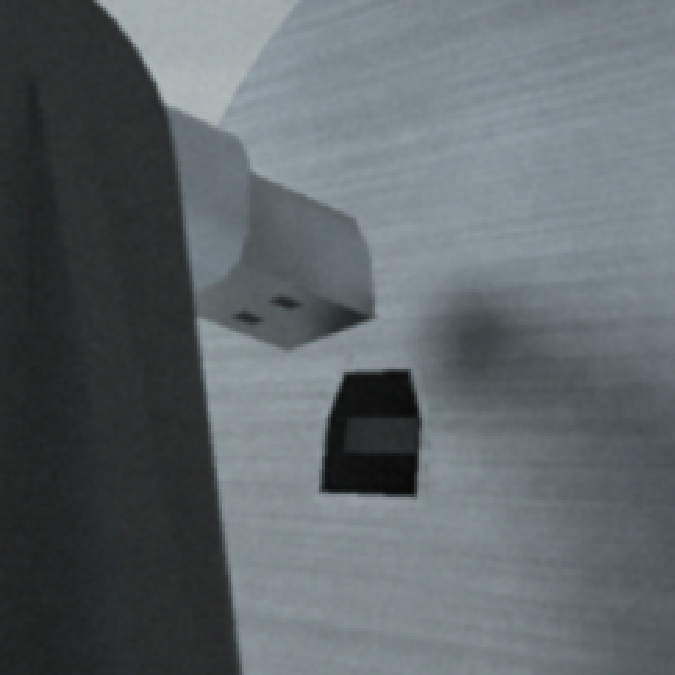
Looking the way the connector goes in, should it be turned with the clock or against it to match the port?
With it
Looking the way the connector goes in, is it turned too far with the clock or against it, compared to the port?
Against it
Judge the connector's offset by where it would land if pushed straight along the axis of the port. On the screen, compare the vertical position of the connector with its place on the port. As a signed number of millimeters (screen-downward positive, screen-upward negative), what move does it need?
+8.0 mm
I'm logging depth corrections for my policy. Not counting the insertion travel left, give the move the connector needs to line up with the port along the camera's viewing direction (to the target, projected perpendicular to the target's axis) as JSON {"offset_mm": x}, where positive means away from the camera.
{"offset_mm": -0.8}
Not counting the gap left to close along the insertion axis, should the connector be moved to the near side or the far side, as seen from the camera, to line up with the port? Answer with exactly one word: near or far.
near
